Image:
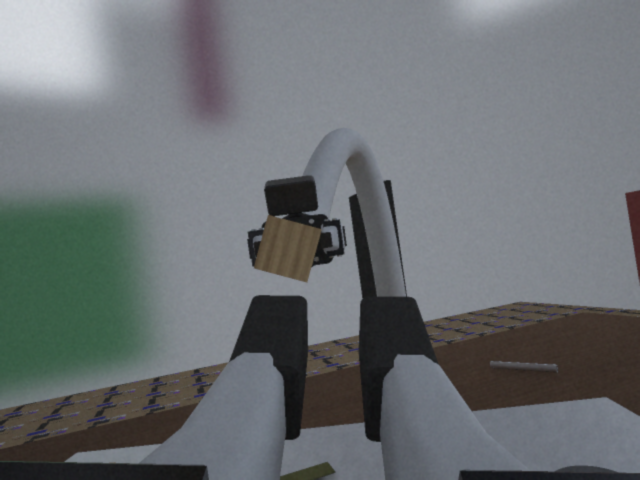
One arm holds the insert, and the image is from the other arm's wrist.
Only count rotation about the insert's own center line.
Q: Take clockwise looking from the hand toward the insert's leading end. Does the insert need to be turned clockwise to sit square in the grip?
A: yes
